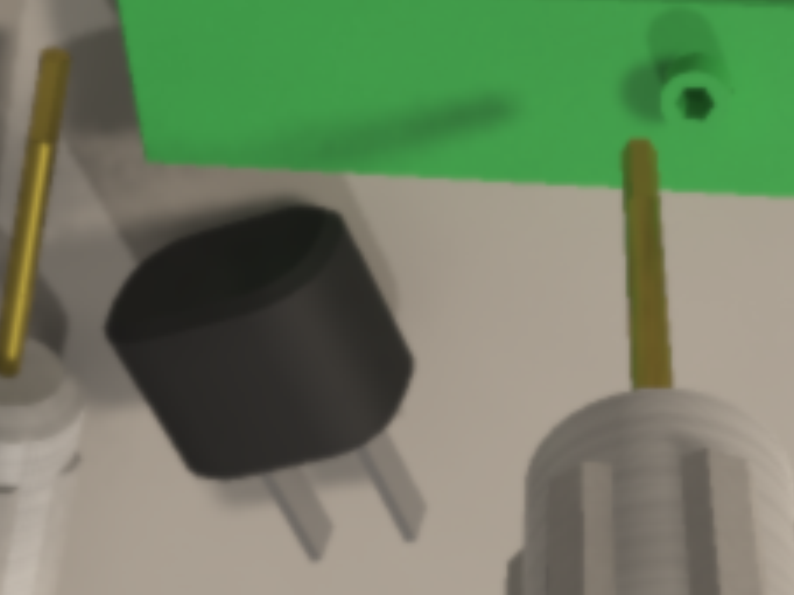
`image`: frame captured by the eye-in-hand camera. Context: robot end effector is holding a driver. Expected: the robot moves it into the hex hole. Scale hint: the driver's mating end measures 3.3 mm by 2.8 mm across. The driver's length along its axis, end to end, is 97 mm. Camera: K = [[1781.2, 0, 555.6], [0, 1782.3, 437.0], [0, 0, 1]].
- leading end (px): [638, 150]
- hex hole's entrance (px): [694, 103]
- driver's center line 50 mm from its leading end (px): [660, 532]
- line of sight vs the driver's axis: 32 deg
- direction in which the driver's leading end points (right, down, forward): [0.01, -0.65, 0.76]
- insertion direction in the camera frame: [0.14, -0.61, 0.78]
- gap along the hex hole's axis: 9.6 mm
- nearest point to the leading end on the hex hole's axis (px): [686, 152]
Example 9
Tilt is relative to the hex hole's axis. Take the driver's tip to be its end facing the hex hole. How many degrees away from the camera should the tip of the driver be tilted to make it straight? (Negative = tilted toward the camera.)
2°
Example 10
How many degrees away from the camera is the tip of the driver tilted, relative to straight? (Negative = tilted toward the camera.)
-2°
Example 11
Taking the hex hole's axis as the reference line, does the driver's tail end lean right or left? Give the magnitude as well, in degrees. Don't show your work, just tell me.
right, 8 deg
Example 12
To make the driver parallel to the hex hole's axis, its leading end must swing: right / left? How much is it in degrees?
right, 8 deg
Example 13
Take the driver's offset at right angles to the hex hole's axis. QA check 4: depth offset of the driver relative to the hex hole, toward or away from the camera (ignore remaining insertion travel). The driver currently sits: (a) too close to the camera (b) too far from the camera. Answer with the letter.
b
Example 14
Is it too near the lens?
No
